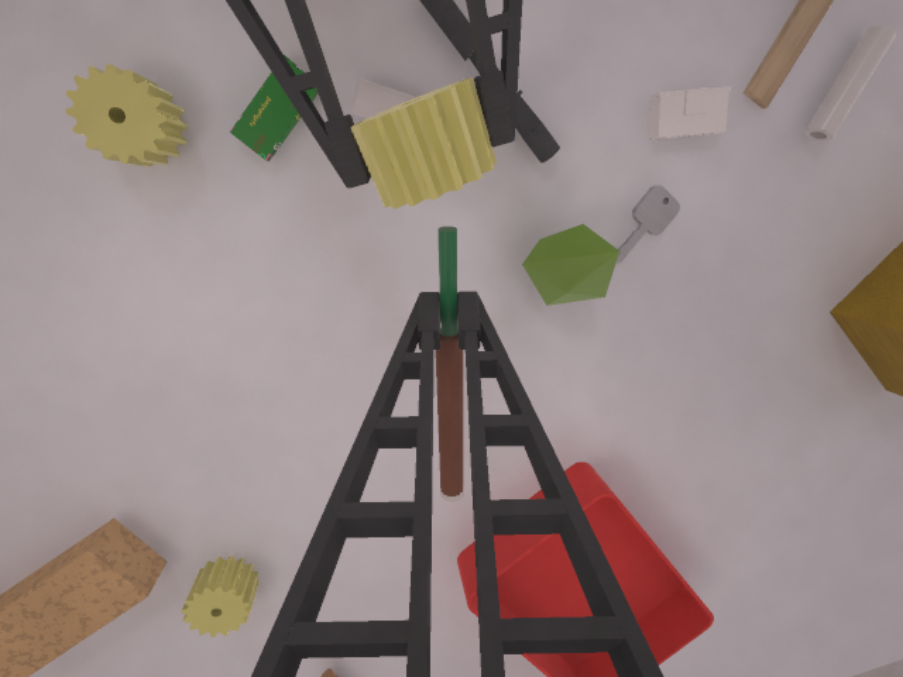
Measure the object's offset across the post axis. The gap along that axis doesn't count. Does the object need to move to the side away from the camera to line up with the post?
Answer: No

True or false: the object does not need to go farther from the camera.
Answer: True

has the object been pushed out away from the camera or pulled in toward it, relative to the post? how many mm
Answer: pushed out away from the camera, 5 mm

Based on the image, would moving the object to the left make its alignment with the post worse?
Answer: Yes

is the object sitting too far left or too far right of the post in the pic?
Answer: too far left

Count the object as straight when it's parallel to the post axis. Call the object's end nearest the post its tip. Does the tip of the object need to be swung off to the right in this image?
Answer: No.
